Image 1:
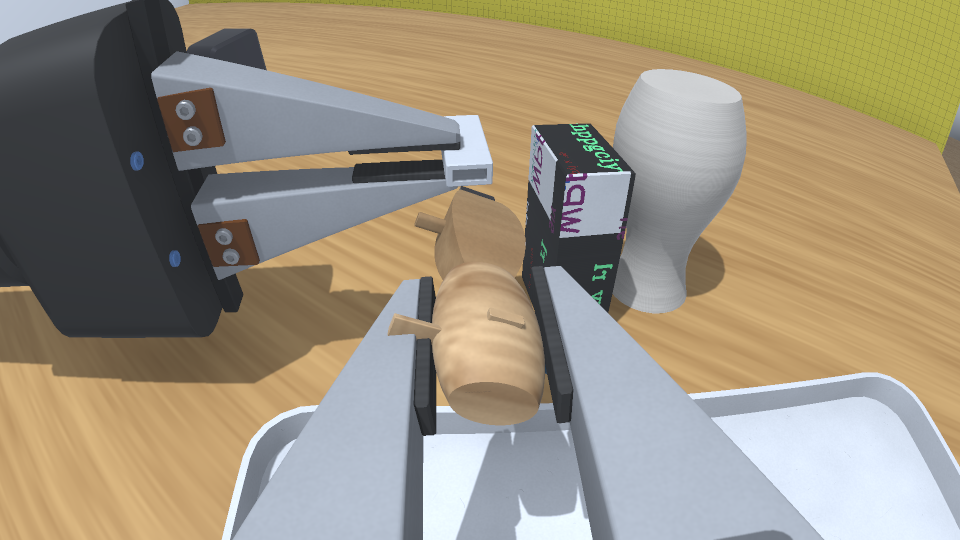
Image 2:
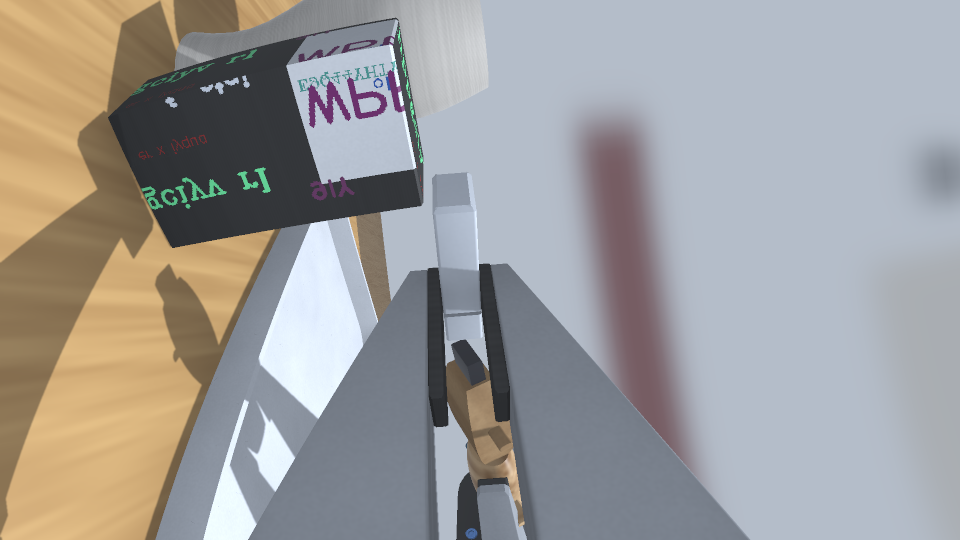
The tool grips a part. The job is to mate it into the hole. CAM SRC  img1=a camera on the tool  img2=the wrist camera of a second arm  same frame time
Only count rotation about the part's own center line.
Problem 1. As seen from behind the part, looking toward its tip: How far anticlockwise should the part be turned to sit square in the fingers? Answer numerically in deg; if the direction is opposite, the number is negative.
+27

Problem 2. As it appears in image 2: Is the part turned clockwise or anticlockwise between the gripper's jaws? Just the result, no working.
Anticlockwise

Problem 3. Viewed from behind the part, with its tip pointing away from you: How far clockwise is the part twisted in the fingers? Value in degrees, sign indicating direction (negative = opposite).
+27
